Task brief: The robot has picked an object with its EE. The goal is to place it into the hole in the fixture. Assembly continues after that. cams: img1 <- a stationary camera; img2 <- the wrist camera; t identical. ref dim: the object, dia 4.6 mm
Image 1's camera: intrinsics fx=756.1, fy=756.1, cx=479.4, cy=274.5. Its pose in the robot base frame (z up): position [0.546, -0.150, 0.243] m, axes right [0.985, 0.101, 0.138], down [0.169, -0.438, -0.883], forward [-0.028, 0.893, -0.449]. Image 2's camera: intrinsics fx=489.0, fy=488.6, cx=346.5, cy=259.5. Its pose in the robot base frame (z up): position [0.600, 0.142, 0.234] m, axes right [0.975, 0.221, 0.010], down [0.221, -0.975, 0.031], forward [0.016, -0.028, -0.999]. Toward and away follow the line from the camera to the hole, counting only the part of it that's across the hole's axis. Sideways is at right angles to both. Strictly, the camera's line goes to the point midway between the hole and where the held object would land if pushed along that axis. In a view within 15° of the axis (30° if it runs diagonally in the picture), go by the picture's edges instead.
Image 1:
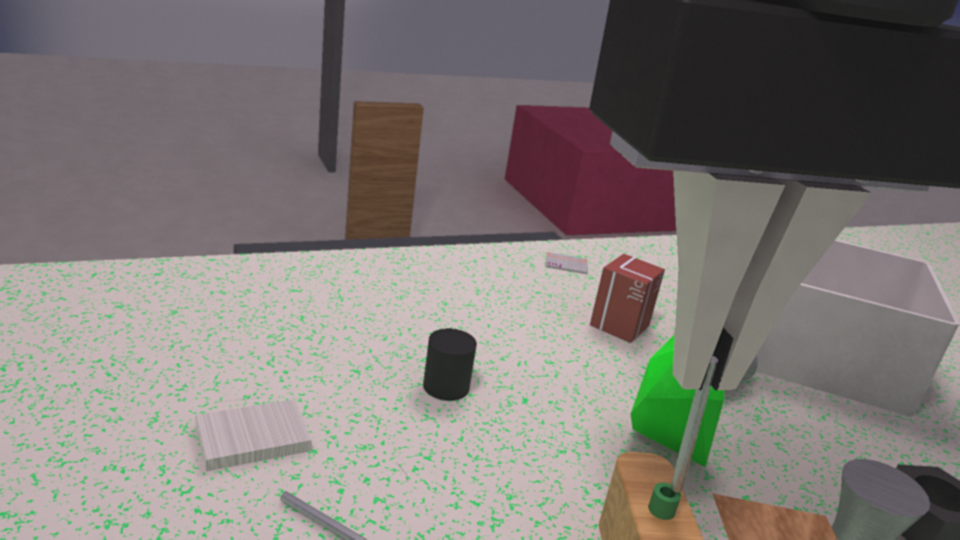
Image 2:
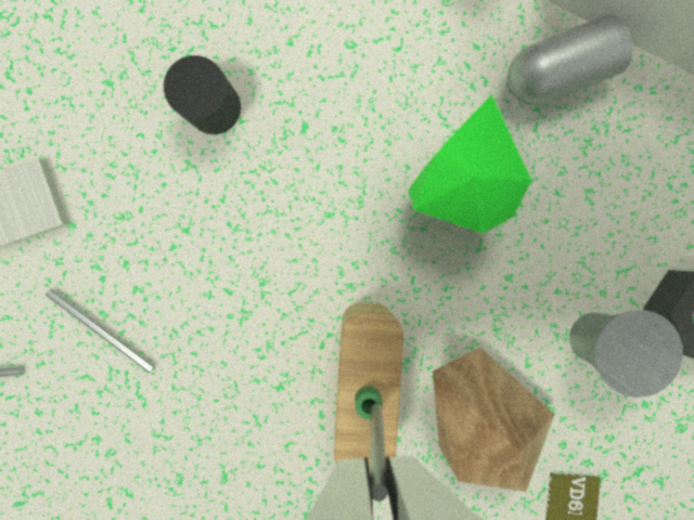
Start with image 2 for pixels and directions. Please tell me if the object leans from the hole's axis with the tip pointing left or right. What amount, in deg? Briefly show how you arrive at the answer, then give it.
Tip at (376, 409)
50 mm back along its center line: (378, 473)
If it were straight, that would be at (389, 470)
The difference has a component of 11.3 px left
At about 3.57 px/mm, that's 11.3 / 3.57 = 3.2 mm
Its back end leans asin(3.2 / 50) = 4° that way, so its tip points right
Answer: 4° right

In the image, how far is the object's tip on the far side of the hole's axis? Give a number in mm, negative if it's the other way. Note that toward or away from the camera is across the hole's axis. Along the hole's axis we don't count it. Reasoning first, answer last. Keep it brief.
Image 2: tip at (376, 409), hole at (369, 406)
Image 1: tip at (676, 487), hole at (667, 492)
Let g be the gap along the axis, d the offset away from image 2's camera, and s the offset to the right in image 2
s ≈ 2.5 mm
In image 2 it looks 1.7 mm out along the axis: 0.32 g + 0.95 d - 0.02 s = 1.7
In image 1 it looks 2.8 mm out along the axis: 0.78 g - 0.47 d + 0.42 s = 2.8
Solving: g = 2.8 mm, d = 0.9 mm
Answer: 0.9
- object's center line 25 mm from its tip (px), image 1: (689, 437)
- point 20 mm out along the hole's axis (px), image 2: (372, 425)
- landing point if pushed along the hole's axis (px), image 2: (376, 407)
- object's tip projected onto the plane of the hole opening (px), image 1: (674, 493)
